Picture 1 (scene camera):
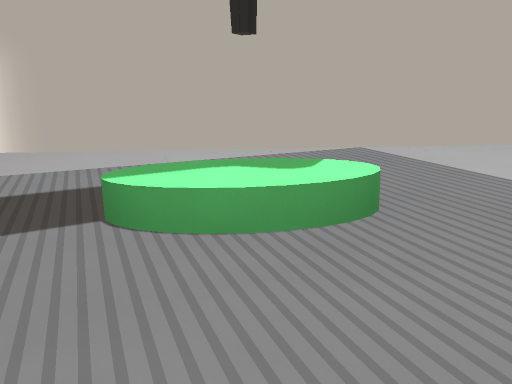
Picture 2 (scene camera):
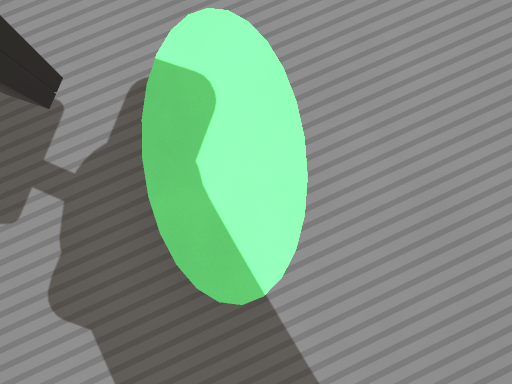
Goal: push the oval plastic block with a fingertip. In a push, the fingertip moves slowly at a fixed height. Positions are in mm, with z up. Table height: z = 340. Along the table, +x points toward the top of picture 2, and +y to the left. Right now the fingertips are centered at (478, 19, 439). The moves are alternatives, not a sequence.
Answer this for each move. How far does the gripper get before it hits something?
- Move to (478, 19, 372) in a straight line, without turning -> All the way
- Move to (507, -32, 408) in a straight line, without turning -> All the way
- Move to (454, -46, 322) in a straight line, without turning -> About 90 mm
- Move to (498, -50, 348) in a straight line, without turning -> About 97 mm
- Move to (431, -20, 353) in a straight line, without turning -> About 94 mm
